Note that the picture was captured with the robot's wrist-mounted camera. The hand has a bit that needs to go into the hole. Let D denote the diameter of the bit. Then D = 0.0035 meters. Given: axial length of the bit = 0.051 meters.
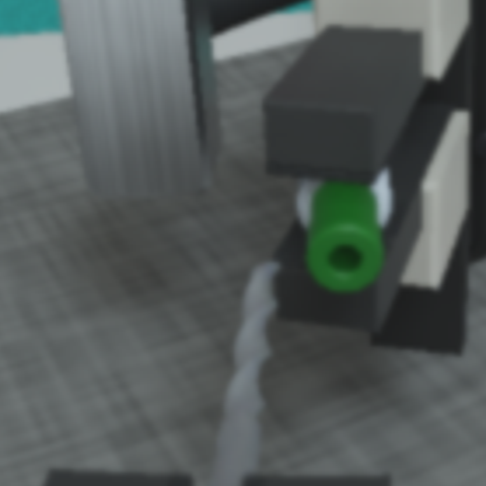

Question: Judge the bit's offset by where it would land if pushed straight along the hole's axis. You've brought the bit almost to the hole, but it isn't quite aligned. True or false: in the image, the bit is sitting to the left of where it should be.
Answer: True

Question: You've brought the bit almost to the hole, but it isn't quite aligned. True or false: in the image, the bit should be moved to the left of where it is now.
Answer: False

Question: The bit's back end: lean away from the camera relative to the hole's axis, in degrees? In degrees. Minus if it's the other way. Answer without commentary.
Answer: -1

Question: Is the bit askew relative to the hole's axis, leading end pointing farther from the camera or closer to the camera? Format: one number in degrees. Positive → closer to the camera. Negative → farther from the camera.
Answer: -1

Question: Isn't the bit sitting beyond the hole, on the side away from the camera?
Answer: No

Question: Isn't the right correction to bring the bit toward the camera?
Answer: No
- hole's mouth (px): [344, 260]
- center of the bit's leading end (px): [265, 270]
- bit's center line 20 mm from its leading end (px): [249, 373]
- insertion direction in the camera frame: [0.03, -0.24, 0.97]
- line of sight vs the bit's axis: 28°
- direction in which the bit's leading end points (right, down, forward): [0.04, -0.22, 0.97]
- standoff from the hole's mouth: 9.4 mm
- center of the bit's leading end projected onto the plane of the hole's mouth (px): [270, 230]
